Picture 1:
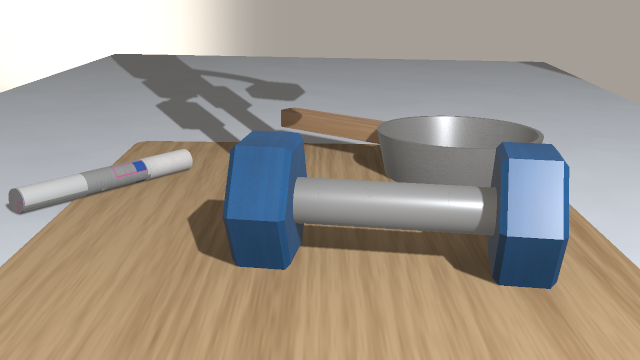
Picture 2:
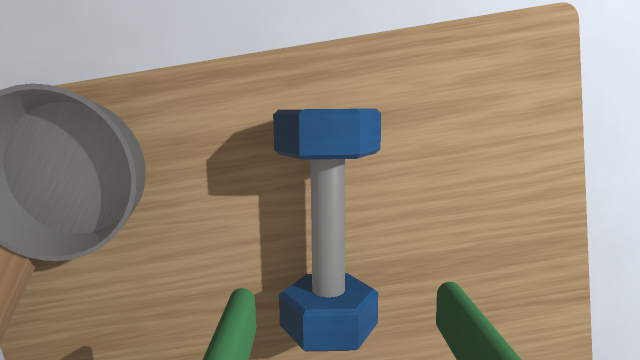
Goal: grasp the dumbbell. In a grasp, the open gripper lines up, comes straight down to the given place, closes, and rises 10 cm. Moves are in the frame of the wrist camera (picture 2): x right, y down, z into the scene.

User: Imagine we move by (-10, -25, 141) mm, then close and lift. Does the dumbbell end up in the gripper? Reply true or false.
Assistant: false
